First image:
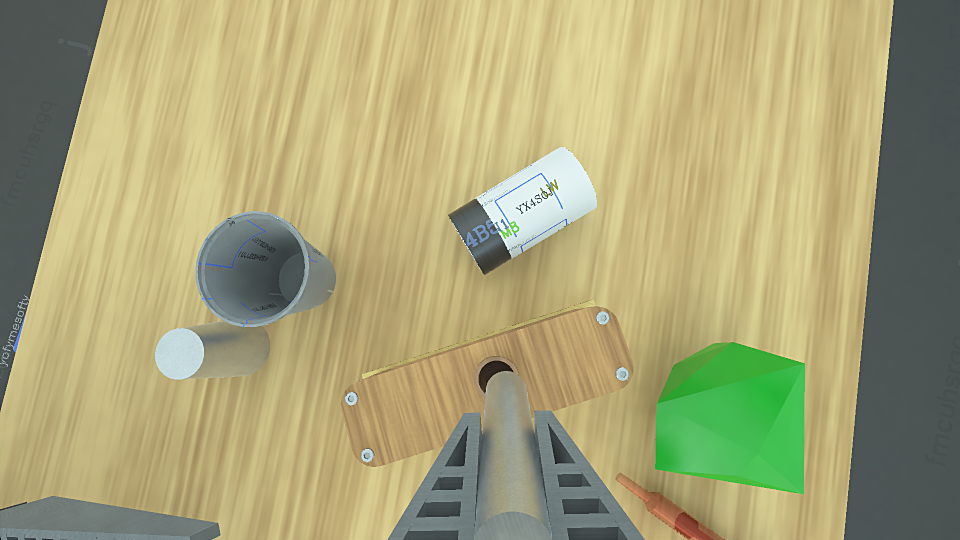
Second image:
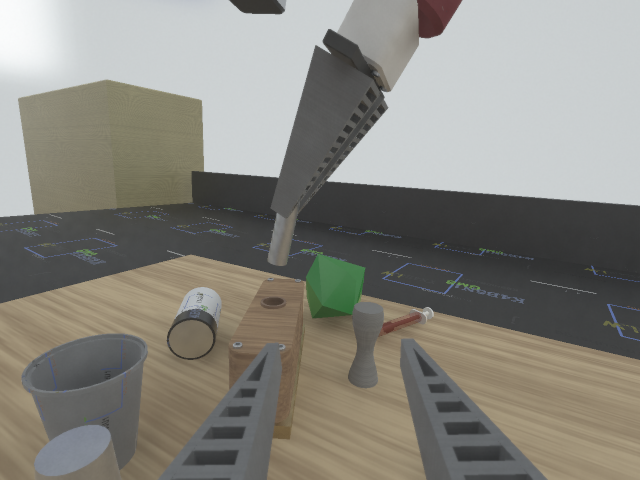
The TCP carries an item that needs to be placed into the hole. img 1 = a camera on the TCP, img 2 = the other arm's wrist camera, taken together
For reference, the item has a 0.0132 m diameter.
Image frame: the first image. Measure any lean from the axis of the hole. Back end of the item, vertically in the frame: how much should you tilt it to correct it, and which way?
11°, up
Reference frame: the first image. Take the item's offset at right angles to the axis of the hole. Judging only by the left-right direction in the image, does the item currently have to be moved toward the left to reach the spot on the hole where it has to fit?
Yes
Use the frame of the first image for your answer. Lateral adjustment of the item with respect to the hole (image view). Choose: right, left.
Left
